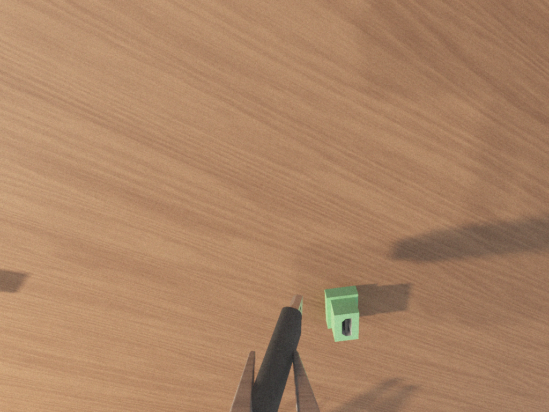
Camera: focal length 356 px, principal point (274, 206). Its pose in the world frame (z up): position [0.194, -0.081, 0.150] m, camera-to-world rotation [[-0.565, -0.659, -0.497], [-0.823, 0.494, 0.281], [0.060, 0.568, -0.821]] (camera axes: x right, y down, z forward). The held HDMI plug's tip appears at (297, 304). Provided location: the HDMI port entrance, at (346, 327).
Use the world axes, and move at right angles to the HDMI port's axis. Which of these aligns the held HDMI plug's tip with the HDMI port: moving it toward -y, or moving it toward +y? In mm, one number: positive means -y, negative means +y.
4.4
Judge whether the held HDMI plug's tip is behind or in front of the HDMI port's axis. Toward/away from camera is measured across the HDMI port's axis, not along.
In front
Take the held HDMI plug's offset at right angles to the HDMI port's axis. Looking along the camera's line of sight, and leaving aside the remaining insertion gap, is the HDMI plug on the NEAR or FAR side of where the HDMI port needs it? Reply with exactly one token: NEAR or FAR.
NEAR
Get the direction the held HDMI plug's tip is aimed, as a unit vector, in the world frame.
[-0.15, -0.35, -0.93]
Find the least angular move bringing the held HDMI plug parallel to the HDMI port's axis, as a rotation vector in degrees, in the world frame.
[20, -9, 0]
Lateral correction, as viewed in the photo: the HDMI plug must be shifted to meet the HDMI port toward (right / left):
Right
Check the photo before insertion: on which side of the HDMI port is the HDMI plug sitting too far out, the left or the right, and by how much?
The left, 20.5 mm
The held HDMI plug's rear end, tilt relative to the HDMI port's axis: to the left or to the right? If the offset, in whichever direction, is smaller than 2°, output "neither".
Left
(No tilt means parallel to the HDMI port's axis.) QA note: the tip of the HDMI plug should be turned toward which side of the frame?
Left
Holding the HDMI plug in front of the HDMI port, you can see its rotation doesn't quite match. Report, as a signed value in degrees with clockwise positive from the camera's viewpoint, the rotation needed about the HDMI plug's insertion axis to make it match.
-6 degrees
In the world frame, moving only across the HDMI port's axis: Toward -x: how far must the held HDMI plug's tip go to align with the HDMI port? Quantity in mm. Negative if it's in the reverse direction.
43.4
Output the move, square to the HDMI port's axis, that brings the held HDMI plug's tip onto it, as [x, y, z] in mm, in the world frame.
[-43.4, -4.4, 0.0]
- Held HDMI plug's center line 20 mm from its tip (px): (284, 344)
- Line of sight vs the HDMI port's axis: 55°
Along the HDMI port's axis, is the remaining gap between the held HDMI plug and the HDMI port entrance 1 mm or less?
No
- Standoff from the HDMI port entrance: 10.7 mm
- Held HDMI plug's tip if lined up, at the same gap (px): (351, 345)
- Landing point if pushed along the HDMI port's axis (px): (295, 285)
